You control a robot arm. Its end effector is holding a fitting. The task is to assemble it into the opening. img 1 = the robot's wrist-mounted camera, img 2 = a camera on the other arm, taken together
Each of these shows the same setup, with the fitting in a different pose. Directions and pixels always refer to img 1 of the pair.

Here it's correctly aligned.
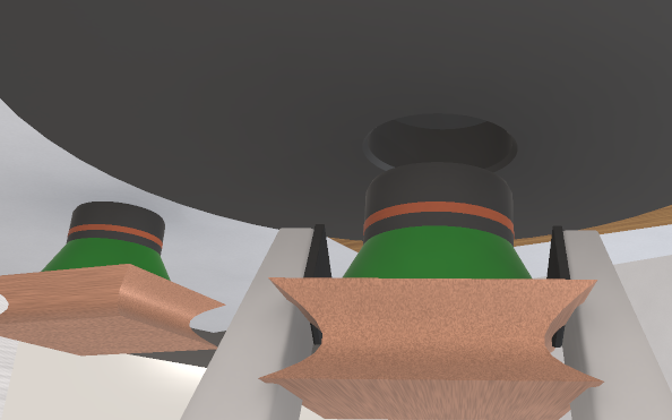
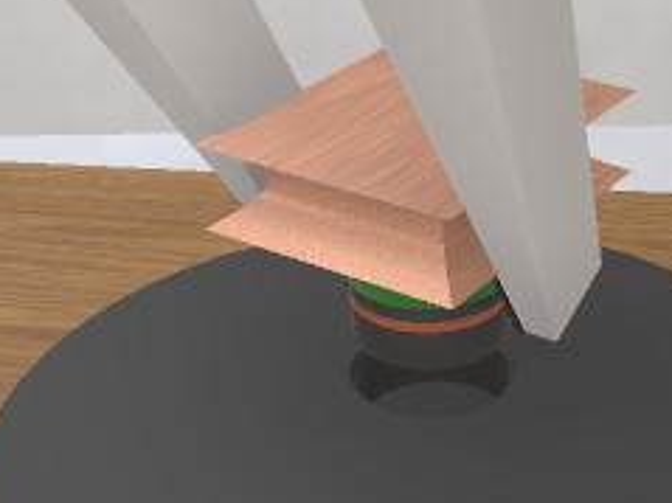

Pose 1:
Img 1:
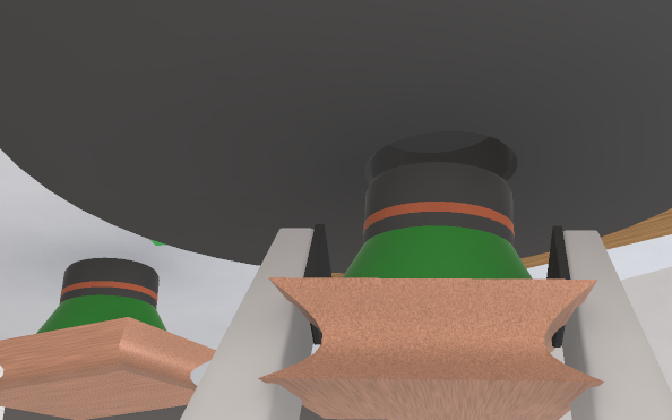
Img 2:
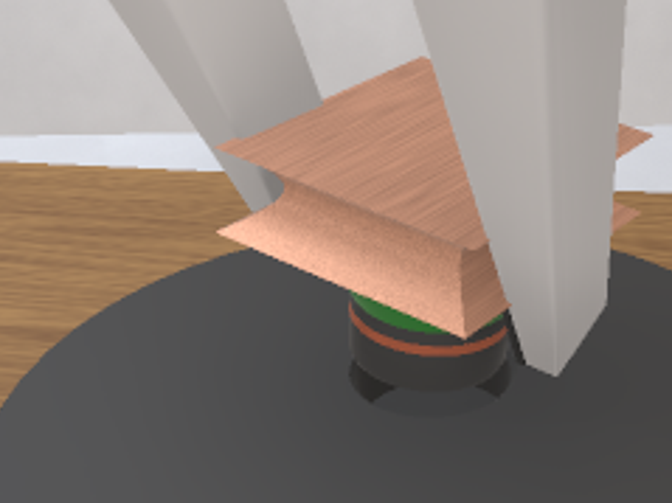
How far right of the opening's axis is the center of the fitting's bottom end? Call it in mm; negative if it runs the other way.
-1

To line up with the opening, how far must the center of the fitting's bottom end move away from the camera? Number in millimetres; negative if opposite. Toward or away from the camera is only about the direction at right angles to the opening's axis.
3
